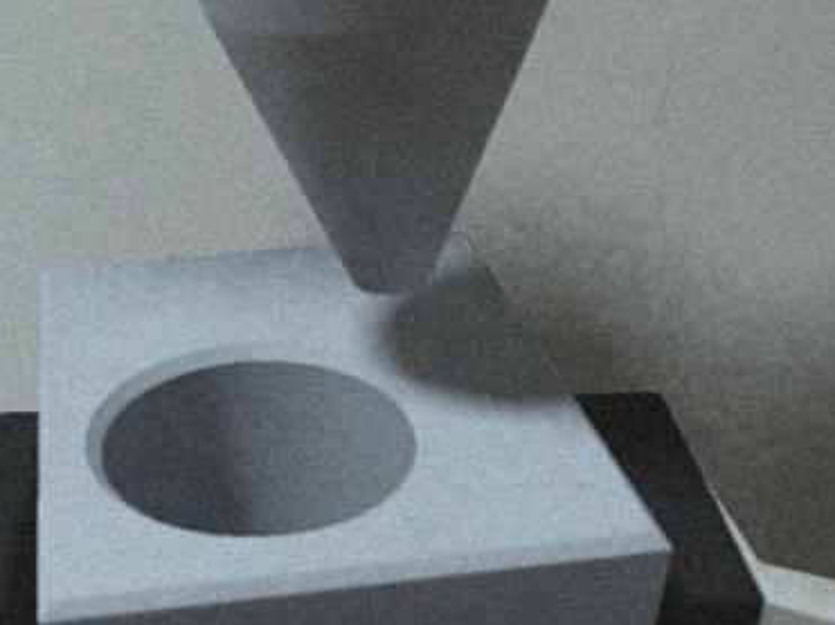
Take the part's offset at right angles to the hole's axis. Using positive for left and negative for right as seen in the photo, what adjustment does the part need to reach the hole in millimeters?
+10.7 mm
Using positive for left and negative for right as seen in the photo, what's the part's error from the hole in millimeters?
-10.7 mm
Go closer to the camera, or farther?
Closer.
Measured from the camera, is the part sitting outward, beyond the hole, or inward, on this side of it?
Outward
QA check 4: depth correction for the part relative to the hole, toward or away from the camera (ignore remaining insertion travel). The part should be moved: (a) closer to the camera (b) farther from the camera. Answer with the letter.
a
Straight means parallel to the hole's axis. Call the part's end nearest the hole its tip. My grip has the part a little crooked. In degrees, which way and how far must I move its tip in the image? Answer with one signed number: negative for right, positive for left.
5°
